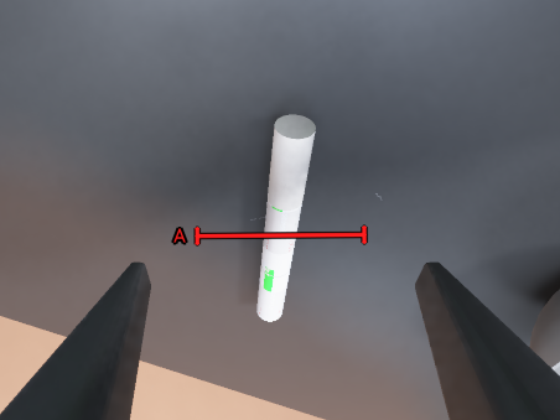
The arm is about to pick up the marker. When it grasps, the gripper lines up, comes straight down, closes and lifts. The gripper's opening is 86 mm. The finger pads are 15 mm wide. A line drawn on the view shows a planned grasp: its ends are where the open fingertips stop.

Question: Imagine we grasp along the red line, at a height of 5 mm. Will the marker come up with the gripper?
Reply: Yes
